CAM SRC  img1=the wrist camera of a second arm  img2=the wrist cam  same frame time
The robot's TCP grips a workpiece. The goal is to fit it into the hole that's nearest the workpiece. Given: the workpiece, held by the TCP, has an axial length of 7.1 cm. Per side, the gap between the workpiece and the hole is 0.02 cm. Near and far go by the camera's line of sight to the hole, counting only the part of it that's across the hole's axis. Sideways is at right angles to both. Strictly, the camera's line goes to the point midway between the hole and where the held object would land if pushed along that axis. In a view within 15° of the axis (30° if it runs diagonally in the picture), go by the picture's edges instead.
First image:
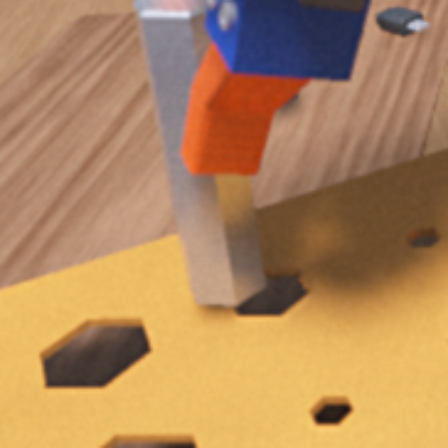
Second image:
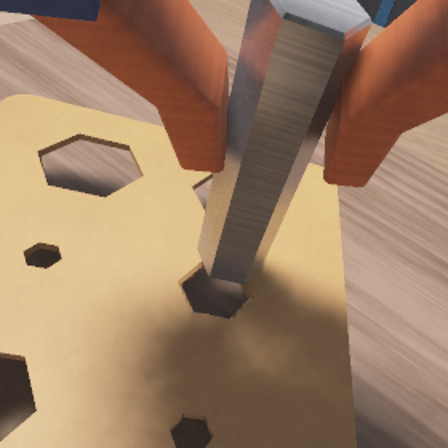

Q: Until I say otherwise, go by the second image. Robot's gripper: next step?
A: Swing the workpiece's top 3.0° left and 6.5° farther from the camera, pivoting on its lower end. Shift the workpiece 2 mm left and 10 mm closer to the camera. Then push it straight in.
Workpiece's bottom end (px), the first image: [226, 287]
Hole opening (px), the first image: [268, 291]
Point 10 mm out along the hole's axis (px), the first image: [260, 260]
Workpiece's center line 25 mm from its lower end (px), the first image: [211, 198]
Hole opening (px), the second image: [216, 288]
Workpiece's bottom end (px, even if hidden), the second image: [229, 258]
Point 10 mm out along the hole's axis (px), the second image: [221, 266]
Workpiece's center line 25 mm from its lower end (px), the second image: [249, 199]
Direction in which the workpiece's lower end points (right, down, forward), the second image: [-0.26, 0.48, 0.84]
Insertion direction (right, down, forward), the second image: [-0.23, 0.58, 0.78]
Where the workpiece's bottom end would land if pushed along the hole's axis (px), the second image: [227, 266]
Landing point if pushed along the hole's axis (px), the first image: [230, 299]

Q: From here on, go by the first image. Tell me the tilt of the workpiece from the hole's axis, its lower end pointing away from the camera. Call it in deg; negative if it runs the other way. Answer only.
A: -3.3

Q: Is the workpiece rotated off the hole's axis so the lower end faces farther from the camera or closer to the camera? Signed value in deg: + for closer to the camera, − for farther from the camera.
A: +3.3

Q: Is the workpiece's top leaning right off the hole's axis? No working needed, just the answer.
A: Yes
